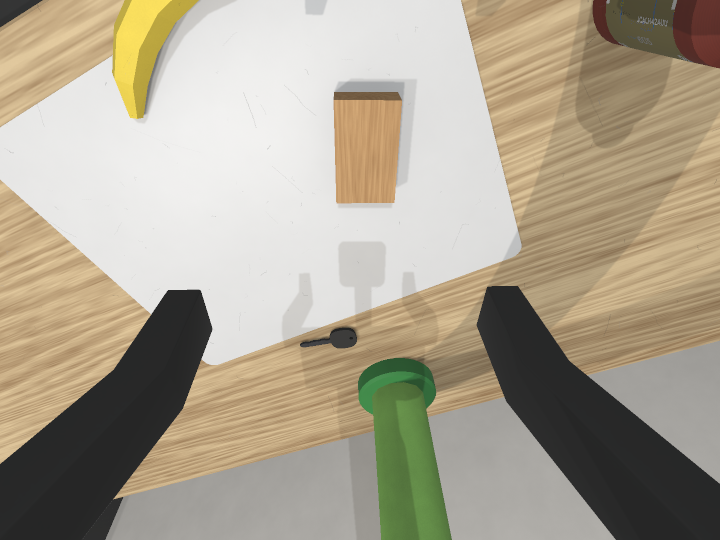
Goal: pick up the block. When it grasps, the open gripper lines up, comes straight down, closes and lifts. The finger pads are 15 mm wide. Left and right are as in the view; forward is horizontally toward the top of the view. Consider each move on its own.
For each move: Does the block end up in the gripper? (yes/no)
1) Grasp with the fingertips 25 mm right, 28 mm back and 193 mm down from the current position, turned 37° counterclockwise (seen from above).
no
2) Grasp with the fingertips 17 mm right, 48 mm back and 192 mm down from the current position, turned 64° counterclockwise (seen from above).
no
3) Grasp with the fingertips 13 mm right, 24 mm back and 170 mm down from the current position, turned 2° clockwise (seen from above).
no
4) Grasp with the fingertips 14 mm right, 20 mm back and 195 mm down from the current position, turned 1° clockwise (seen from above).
yes
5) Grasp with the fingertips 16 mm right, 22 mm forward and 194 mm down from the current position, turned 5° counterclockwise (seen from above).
no
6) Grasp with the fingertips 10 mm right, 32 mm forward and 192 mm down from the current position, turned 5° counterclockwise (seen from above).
no
